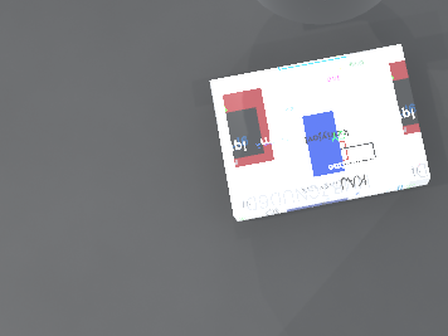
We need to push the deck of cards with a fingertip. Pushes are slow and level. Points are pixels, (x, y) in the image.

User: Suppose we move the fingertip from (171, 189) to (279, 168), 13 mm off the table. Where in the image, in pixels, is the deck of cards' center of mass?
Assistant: (319, 132)

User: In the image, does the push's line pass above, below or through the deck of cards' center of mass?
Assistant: Below it

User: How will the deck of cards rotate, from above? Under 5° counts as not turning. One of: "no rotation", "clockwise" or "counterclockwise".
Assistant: counterclockwise
